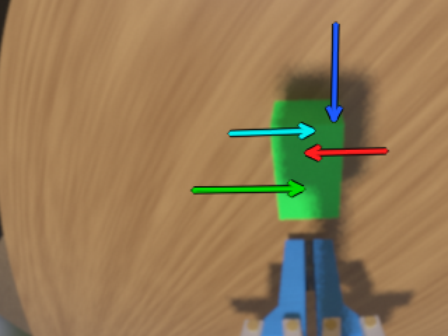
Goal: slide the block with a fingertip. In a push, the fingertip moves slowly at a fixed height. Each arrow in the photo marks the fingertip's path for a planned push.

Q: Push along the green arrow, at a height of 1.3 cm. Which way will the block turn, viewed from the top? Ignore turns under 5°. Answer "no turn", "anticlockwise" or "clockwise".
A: anticlockwise
